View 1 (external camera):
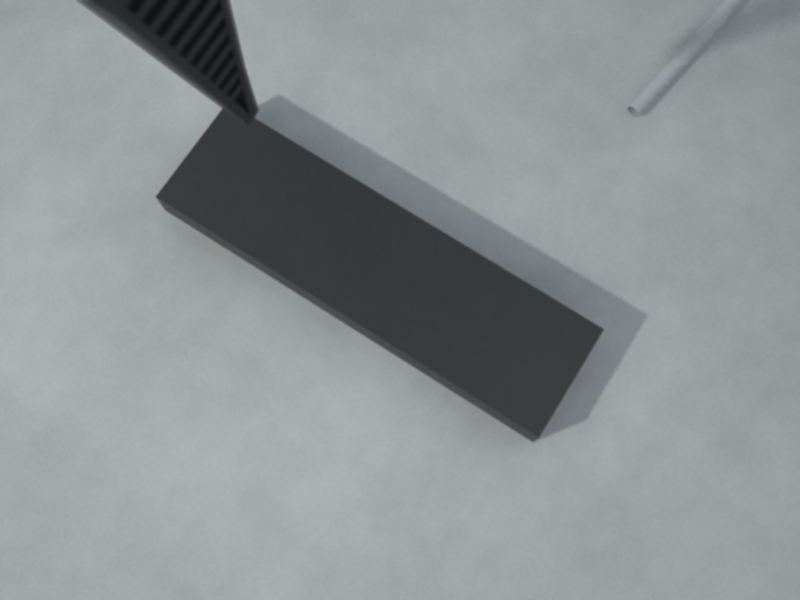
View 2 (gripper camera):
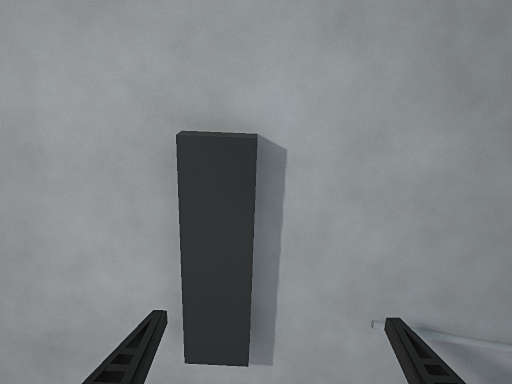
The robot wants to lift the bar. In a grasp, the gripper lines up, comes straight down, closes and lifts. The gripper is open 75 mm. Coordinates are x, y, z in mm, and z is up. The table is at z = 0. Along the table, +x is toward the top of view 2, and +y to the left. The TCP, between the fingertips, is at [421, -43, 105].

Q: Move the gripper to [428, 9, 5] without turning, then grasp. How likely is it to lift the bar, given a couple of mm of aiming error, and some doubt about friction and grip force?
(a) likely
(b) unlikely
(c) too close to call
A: b
